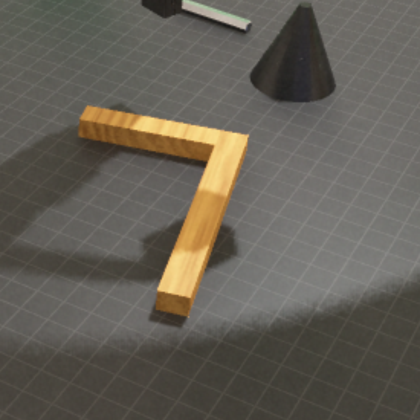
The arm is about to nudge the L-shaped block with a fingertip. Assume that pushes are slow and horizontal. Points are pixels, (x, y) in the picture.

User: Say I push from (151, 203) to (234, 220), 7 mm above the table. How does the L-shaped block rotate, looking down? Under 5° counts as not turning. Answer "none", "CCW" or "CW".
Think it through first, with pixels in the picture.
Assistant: In the picture, it goes mostly right.
The center of mass is at (184, 184).
The push's line passes below the center of mass.
Pushing right, below the center of mass, turns it counterclockwise.
Answer: CCW
